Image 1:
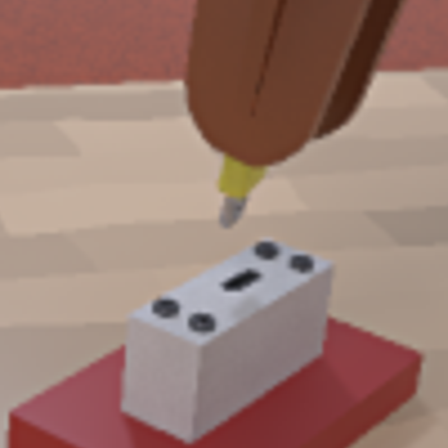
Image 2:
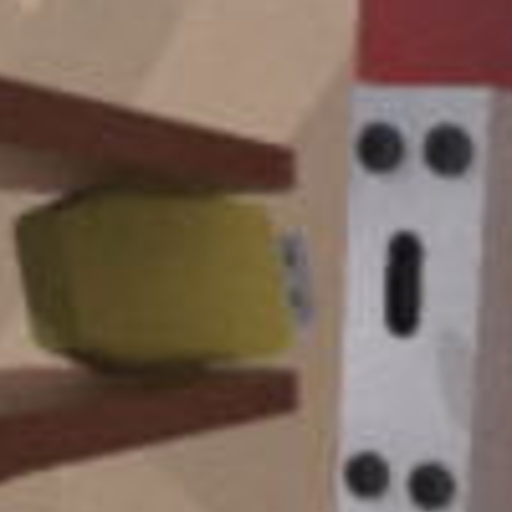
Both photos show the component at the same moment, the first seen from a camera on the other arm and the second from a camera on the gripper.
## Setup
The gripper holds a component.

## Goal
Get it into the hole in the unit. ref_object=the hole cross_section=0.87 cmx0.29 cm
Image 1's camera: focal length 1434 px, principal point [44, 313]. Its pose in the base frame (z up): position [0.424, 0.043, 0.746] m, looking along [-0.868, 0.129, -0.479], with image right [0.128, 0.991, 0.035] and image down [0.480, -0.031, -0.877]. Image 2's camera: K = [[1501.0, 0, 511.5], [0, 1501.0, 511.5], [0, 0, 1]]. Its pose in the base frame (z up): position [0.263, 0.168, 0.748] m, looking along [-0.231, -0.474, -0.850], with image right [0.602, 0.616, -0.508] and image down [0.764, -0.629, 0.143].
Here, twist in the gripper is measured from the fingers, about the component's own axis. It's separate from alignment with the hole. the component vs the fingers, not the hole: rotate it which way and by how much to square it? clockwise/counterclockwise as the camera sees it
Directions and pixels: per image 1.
clockwise, 10°
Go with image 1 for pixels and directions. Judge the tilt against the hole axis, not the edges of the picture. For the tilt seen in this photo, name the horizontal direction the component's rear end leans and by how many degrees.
Right, 8°
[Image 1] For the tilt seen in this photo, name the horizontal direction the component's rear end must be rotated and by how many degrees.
Left, 8°
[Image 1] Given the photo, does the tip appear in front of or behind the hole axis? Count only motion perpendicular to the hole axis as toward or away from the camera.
behind
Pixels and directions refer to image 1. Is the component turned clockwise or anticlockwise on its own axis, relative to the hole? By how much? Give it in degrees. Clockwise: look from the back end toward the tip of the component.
14° anticlockwise
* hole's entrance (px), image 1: [241, 280]
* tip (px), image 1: [230, 218]
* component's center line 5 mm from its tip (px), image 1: [237, 193]
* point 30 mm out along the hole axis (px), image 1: [260, 118]
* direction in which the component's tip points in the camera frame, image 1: [-0.17, 0.82, 0.54]
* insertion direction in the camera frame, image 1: [-0.04, 0.88, 0.48]
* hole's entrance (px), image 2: [403, 284]
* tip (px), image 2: [299, 281]
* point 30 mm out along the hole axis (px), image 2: [175, 290]
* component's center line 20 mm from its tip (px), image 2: [166, 281]
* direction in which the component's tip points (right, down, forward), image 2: [0.37, -0.14, 0.92]
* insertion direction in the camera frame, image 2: [0.51, -0.14, 0.85]
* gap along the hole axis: 11 mm
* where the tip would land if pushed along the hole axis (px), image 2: [371, 280]
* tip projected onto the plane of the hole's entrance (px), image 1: [224, 273]
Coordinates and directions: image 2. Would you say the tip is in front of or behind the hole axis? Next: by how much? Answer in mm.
4 mm behind
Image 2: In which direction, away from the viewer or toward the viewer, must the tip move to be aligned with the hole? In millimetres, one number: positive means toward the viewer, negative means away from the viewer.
4
